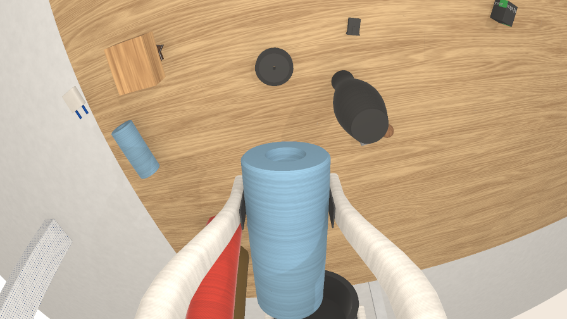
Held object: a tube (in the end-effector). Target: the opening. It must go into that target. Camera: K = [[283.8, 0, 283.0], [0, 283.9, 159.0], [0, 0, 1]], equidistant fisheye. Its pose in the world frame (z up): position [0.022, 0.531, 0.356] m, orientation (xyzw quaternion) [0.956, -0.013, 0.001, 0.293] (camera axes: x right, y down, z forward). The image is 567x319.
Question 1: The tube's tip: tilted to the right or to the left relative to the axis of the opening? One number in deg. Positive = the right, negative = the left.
+1
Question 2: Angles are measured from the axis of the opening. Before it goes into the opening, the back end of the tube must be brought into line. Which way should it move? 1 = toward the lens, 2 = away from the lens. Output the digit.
1
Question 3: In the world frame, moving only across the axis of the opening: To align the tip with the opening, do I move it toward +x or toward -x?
+x
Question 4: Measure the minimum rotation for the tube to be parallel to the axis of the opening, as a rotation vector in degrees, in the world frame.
[7, 0, 0]
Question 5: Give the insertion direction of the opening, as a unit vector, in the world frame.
[0.00, -0.99, 0.11]
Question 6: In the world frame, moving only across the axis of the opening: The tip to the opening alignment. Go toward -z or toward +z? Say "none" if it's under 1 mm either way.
+z
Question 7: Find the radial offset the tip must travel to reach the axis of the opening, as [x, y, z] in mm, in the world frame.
[15.5, 0.2, 1.8]
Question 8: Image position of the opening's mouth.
[316, 300]
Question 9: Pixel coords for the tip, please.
[289, 294]
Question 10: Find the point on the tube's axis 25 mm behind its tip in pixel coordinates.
[288, 263]
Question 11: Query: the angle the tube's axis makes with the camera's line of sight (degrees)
41
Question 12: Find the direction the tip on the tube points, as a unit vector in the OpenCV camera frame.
[0.03, 0.93, 0.36]
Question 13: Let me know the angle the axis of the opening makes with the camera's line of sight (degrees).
34
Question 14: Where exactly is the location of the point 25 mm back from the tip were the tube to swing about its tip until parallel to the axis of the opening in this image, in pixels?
[289, 267]
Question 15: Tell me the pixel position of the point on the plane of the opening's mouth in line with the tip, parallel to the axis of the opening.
[289, 299]
